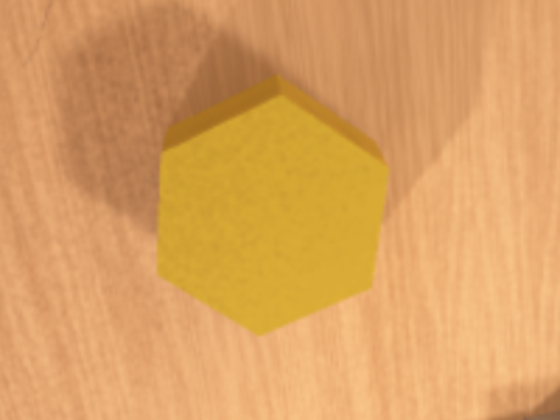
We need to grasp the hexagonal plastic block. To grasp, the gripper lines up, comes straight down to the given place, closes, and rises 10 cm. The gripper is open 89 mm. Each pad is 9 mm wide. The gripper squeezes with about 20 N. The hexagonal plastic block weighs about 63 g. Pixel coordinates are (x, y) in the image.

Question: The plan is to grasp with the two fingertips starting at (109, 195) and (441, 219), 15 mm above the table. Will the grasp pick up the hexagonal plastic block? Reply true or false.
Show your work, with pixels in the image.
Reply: Way in: clear.
The fingers overlap it by 9 mm from their tips.
Width at the pads: 57 mm
Once gripped, the pads press on it head-on.
Weight: about 63 g
Center of mass: (267, 207), 1 mm horizontally from the middle of where it's gripped
The pads can hold that.
Answer: true
